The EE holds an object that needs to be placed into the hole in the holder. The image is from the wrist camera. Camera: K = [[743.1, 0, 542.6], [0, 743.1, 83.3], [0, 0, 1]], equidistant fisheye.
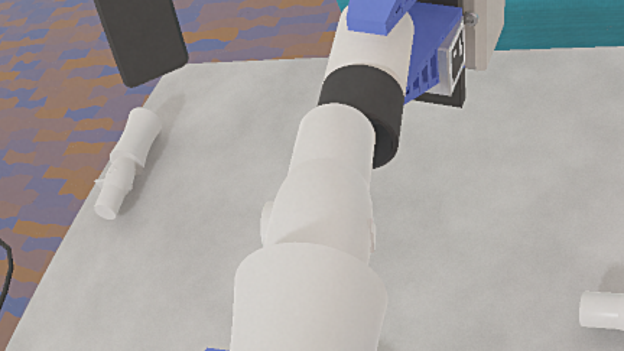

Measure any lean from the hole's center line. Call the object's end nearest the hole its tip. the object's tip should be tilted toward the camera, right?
yes
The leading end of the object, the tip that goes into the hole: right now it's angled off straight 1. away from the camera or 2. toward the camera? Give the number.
1
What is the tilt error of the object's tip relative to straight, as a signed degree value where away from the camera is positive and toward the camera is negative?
+7°
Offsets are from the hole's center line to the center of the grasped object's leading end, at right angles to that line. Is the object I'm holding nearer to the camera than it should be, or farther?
It's nearer than it should be.
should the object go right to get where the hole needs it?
yes
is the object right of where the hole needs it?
no
